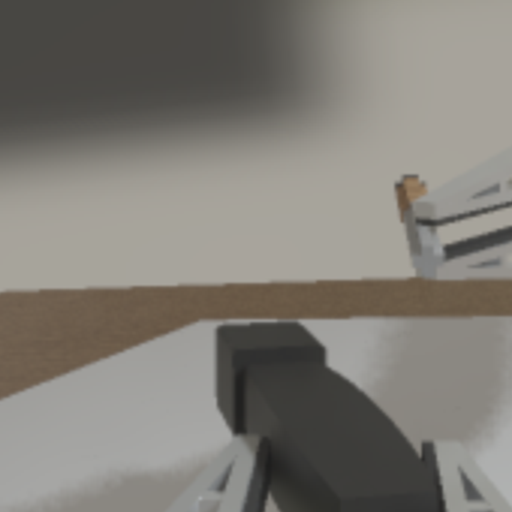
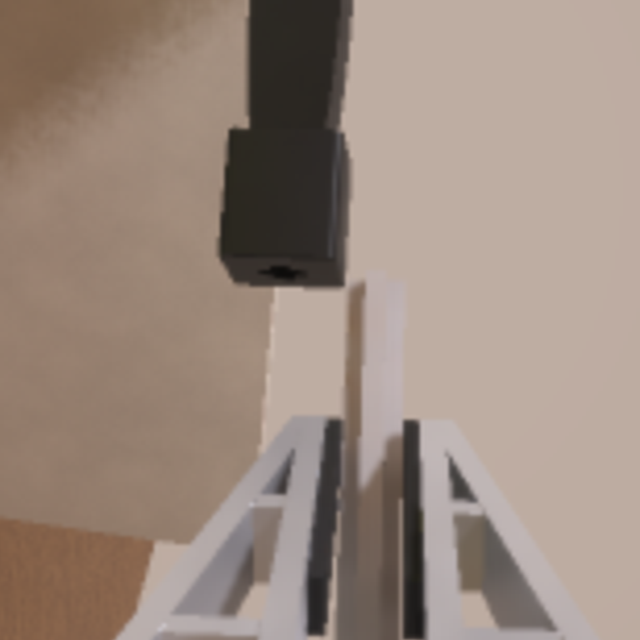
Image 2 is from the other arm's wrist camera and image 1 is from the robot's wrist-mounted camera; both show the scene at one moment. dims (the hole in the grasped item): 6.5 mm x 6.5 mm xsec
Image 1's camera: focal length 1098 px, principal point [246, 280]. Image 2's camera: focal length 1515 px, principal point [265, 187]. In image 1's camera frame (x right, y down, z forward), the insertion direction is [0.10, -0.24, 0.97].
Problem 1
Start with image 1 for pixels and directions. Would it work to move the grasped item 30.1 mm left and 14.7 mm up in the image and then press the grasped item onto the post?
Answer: No. That move goes the wrong way. Tilt the grasped item's tail end 16.9° left and 2.8° down in the image, pivoting on its leading end. Turn it 3.2° counterclockwise, as seen from its tail end. Move the grasped item 30.1 mm right and 14.7 mm up in the image. Then guide it straight on.

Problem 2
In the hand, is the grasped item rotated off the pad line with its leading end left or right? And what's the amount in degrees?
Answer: left, 17.0°

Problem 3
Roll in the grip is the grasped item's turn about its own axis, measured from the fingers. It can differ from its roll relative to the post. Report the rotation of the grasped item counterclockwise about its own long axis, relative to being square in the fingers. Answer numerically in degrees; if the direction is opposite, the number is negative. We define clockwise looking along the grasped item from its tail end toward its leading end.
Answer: 0.4
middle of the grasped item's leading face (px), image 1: [258, 364]
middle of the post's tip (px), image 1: [428, 261]
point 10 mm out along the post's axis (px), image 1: [431, 273]
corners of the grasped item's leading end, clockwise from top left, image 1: [214, 324], [300, 319], [301, 403], [216, 409]
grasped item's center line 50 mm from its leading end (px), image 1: [334, 464]
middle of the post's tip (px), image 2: [376, 285]
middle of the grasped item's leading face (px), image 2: [282, 273]
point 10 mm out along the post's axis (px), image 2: [378, 208]
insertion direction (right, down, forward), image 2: [-0.06, 0.82, -0.57]
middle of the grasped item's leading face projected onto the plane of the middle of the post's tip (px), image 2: [273, 413]
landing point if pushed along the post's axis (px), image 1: [268, 331]
